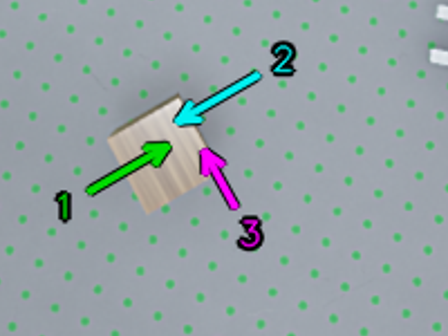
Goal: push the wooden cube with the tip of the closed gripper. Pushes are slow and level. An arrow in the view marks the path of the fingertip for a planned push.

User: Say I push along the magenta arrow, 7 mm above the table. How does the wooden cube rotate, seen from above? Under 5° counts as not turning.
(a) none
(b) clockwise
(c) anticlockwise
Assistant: c
